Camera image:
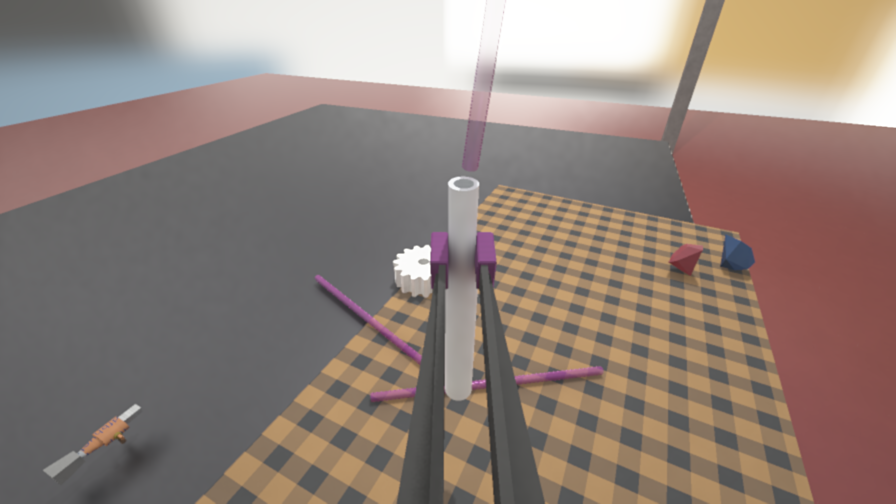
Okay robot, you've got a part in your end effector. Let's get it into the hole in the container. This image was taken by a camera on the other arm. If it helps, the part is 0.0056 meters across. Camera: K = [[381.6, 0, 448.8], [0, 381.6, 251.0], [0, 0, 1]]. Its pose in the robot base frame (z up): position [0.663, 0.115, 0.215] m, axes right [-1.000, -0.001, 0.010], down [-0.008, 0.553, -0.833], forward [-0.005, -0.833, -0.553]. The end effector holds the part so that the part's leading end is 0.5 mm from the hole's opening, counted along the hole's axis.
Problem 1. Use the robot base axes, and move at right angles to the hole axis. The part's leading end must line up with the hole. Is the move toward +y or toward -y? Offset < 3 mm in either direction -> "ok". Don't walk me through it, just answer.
+y
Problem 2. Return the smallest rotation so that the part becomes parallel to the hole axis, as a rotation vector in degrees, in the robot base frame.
[2, 6, 0]
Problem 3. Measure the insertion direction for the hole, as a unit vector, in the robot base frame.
[-0.01, -0.07, -1.00]
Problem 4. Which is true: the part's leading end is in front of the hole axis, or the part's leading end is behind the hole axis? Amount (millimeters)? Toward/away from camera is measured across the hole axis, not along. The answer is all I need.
11 mm behind
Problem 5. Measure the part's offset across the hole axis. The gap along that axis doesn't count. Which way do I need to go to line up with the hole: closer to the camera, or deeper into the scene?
Closer to the camera.
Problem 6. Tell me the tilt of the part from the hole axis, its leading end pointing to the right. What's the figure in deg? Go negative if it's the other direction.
-6.3
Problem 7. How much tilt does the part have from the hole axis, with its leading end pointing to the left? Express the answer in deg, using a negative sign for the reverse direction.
6.3
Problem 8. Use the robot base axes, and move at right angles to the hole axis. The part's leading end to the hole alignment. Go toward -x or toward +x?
+x
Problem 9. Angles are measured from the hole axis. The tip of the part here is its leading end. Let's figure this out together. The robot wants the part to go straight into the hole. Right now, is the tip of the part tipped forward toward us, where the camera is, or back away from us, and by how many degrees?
Back away from us, 1.5 degrees.
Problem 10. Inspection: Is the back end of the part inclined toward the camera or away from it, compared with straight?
The back end is inclined 1.5° toward the camera.
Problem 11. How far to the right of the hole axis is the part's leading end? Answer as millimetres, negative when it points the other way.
2
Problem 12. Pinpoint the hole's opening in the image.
(463, 183)
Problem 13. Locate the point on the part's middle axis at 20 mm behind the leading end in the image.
(479, 108)
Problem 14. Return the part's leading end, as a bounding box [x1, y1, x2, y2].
[461, 163, 477, 171]
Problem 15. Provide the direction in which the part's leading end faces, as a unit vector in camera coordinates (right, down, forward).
[-0.11, 0.77, 0.63]
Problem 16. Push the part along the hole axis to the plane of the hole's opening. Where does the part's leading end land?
(469, 168)
